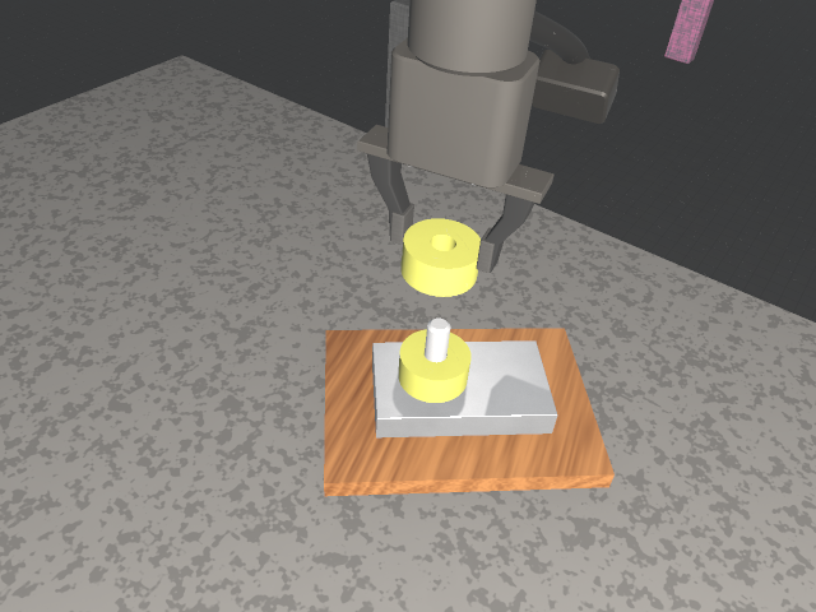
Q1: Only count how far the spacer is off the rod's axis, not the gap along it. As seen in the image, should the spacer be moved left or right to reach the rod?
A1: Right
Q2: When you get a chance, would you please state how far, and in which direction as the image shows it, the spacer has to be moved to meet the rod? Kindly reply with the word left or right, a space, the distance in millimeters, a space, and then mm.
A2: right 3.9 mm
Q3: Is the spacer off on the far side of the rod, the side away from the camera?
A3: Yes
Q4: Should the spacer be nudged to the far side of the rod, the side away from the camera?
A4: No
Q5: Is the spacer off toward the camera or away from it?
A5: away
